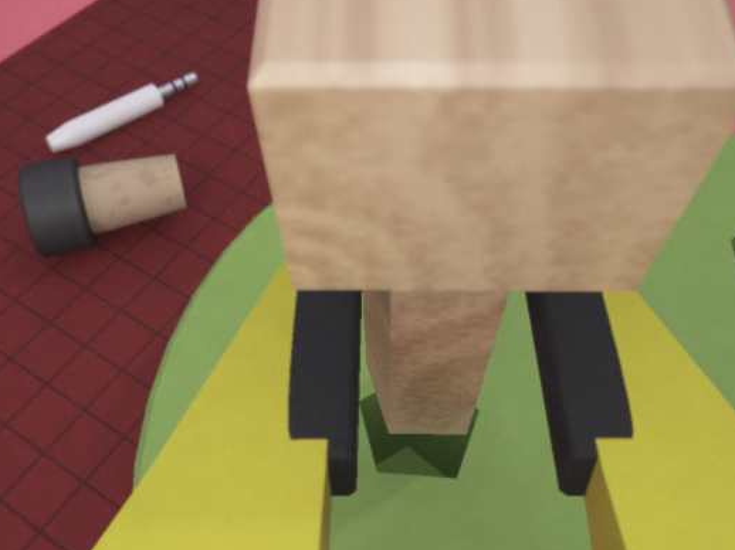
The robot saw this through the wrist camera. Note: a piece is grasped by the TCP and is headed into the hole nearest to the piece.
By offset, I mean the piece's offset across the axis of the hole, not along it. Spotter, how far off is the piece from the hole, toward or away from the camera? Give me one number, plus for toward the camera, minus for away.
-2 mm
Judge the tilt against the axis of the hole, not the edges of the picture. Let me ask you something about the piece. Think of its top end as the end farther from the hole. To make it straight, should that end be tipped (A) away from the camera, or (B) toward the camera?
A
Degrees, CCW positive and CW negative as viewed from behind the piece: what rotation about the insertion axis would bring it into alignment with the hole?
-3°
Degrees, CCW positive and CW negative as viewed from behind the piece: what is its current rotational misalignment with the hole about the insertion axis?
3°
